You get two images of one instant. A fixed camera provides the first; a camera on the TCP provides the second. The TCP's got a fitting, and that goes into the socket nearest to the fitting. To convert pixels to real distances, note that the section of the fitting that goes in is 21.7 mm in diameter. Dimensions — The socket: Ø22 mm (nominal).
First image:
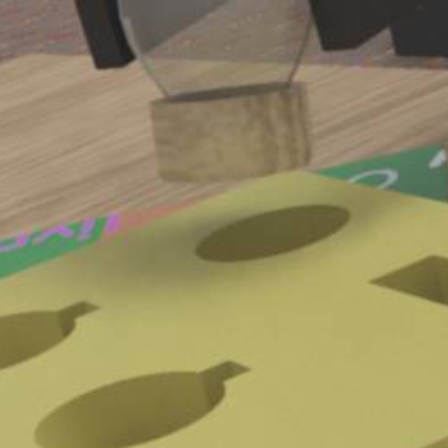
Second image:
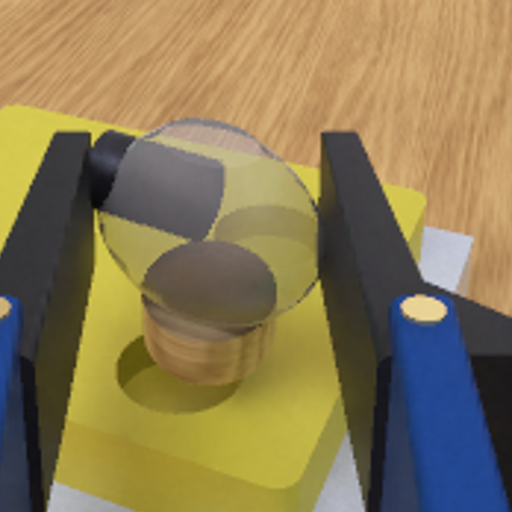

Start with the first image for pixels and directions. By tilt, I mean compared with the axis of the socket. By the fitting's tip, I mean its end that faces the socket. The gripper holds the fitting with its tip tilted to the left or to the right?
The tip is tilted to the left.

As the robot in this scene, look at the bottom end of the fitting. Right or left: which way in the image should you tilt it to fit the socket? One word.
right

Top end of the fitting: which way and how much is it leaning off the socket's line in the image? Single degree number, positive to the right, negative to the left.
6.9°

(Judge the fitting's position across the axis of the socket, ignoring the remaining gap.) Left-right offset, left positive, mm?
2.8 mm

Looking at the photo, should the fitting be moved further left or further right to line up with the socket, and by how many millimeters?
Further right, 2.8 mm

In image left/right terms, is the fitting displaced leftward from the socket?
Yes

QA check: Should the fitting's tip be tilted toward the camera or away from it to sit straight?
The tip should be tilted 8.1° away from the camera.

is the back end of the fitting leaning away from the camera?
yes

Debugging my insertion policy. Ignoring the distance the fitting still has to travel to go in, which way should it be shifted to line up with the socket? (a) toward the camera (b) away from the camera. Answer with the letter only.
a

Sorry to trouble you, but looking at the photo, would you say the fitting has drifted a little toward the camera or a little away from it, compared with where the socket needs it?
away

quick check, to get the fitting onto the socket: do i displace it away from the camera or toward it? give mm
toward the camera, 4.4 mm
